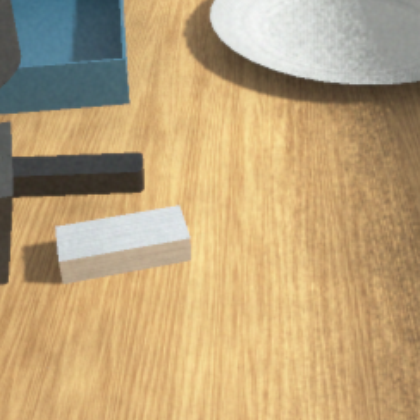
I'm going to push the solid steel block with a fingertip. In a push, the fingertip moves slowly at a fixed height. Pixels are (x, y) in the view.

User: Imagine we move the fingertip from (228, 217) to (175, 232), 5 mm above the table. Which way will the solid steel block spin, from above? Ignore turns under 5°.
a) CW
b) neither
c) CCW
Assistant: b
